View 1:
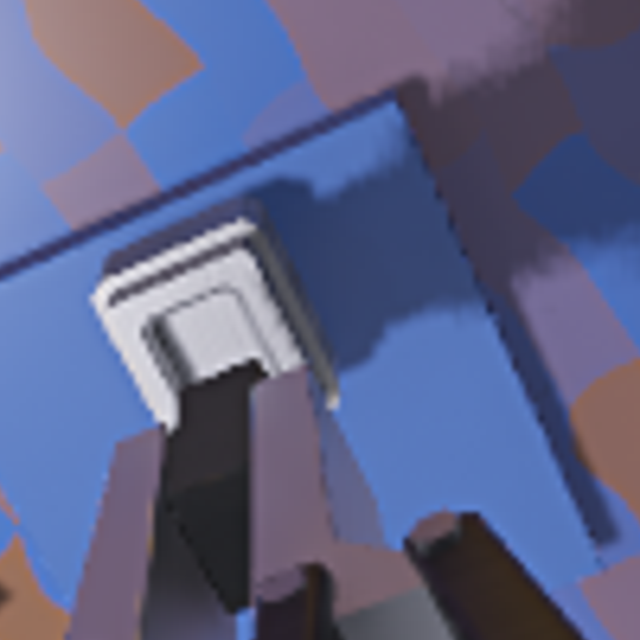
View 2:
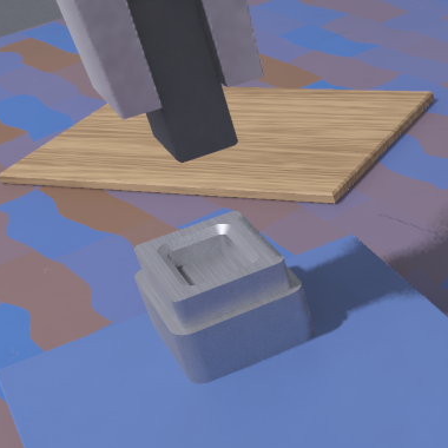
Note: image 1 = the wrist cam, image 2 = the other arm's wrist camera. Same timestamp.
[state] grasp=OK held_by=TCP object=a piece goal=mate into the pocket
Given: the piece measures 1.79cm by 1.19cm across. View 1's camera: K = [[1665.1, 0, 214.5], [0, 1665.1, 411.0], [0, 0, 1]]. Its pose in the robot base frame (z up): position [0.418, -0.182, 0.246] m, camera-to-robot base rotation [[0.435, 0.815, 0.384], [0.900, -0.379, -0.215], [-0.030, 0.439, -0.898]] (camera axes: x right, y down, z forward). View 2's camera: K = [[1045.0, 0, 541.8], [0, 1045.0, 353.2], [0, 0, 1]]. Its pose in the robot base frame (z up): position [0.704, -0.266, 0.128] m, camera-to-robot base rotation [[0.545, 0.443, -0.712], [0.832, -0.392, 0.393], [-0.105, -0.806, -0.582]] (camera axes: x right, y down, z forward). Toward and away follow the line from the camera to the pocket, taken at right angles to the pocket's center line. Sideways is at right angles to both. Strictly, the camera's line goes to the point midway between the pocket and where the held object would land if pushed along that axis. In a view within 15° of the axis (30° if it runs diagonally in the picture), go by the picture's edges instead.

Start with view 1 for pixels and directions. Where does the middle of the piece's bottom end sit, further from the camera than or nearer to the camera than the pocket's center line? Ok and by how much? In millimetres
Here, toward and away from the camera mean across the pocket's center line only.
2.0 mm nearer

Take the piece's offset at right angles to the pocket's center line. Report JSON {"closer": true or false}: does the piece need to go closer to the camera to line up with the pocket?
{"closer": false}

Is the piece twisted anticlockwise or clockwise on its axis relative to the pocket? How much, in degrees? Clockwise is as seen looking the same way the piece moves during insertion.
0°
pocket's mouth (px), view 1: x=217, y=365
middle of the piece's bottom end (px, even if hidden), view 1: x=246, y=427
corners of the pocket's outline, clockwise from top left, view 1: x=147, y=328, x=229, y=292, x=286, y=402, x=205, y=435
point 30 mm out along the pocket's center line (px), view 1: x=211, y=462
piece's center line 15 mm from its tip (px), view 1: x=244, y=481
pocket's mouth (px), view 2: x=207, y=253
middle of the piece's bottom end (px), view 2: x=195, y=140
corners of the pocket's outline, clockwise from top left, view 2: x=162, y=247, x=222, y=225, x=253, y=259, x=190, y=283
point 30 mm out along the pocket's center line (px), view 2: x=160, y=115
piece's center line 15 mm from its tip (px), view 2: x=171, y=65
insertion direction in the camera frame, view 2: [0.10, 0.81, 0.58]
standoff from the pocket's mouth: 23.5 mm
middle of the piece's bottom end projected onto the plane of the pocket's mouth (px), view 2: x=229, y=245
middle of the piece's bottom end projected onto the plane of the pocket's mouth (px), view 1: x=248, y=354
